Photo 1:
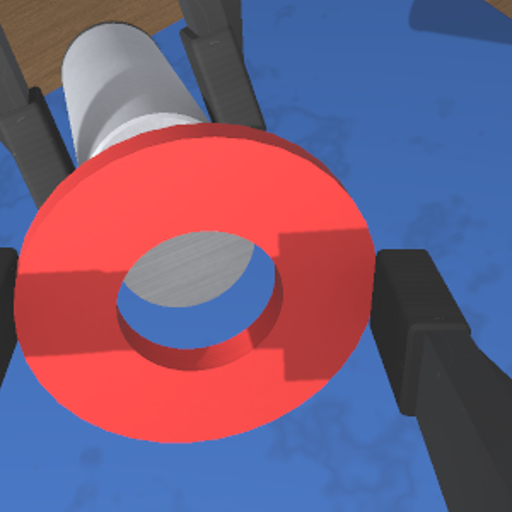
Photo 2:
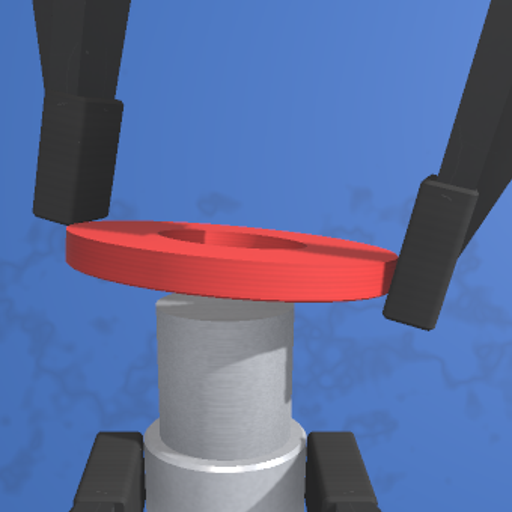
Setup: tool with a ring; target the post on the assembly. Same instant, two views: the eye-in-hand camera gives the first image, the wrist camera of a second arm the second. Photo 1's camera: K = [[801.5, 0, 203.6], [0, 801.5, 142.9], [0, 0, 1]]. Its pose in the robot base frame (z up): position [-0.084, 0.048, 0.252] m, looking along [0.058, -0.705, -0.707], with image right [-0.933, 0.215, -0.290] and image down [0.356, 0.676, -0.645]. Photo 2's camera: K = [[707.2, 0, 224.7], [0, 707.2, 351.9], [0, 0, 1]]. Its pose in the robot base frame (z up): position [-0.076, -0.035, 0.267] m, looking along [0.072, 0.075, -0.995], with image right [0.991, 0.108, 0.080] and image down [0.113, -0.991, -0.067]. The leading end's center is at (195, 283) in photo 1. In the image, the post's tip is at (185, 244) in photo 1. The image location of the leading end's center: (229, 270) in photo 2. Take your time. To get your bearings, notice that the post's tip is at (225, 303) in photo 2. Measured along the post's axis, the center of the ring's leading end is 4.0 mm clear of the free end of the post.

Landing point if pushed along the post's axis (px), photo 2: (229, 296)

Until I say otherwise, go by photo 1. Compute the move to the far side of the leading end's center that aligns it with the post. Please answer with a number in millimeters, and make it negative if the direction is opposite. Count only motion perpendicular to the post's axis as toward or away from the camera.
-4.0

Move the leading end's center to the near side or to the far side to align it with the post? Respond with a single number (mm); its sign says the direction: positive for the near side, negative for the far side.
4.0

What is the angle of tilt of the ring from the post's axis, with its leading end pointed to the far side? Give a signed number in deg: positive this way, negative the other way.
-3.1
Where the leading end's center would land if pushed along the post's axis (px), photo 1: (190, 269)
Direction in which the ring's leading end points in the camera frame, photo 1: [-0.15, -0.41, 0.90]
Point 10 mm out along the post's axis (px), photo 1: (200, 279)
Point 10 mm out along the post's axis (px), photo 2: (225, 233)
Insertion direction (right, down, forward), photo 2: [0.00, 0.95, 0.31]
